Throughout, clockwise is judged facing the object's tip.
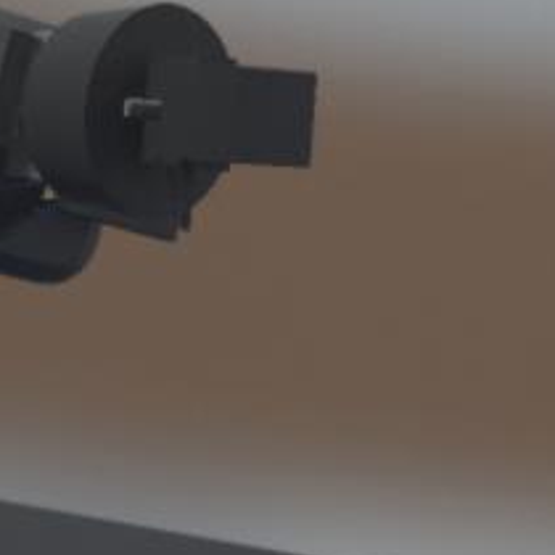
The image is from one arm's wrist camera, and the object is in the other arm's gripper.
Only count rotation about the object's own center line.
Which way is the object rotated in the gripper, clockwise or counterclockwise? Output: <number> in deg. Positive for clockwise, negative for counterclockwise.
-11
